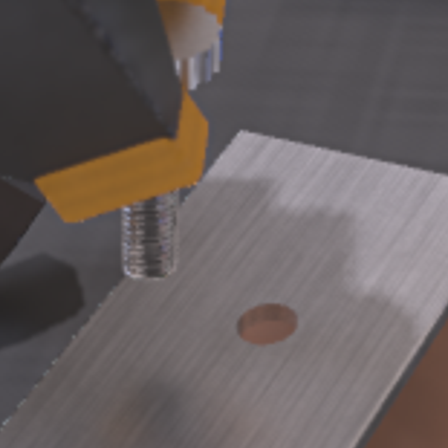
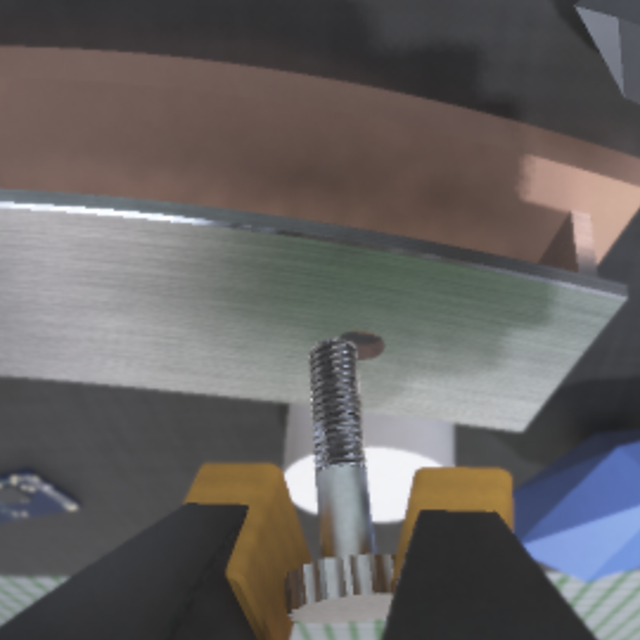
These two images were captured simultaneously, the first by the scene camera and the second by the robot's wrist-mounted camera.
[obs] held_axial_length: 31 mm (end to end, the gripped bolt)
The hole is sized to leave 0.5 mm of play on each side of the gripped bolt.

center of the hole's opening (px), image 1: (267, 323)
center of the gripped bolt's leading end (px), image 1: (149, 267)
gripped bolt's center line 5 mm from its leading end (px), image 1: (150, 230)
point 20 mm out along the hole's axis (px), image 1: (253, 187)
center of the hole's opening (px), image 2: (360, 345)
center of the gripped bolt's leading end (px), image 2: (333, 350)
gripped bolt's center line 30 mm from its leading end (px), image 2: (354, 601)
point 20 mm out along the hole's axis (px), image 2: (352, 476)
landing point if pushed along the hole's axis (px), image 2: (339, 289)
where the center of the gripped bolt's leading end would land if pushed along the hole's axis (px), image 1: (158, 330)
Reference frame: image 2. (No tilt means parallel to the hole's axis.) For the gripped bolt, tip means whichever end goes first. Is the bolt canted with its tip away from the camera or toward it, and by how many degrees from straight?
Tip toward the camera, 3.8°
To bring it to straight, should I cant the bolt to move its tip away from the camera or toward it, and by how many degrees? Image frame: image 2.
Tip away from the camera, 3.8°
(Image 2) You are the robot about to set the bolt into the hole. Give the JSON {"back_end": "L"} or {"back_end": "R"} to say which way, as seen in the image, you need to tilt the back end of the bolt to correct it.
{"back_end": "L"}
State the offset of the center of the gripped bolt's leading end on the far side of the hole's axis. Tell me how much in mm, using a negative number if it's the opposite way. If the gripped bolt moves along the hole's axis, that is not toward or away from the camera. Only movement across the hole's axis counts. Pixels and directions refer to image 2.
-11.7
